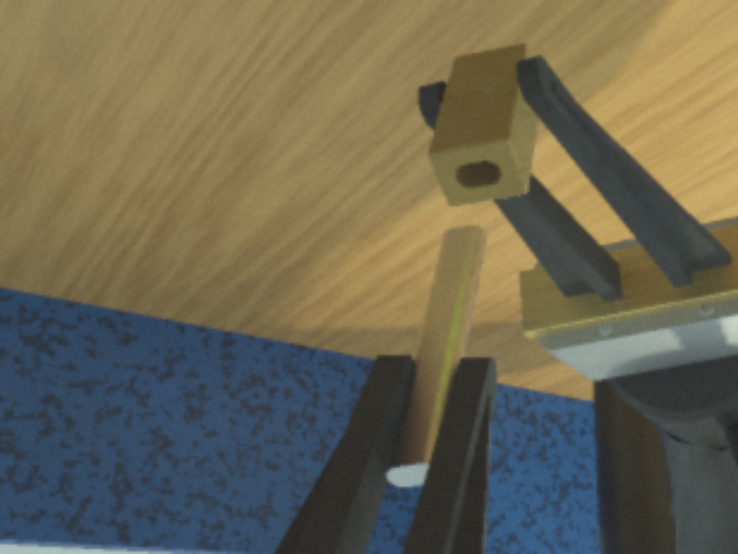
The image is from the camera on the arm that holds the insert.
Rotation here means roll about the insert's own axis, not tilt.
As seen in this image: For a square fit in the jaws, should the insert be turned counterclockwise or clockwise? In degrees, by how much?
Clockwise, 13 degrees
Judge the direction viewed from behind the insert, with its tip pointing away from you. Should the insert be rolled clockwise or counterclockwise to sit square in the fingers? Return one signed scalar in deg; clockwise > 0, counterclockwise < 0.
13
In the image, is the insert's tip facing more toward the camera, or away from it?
Away
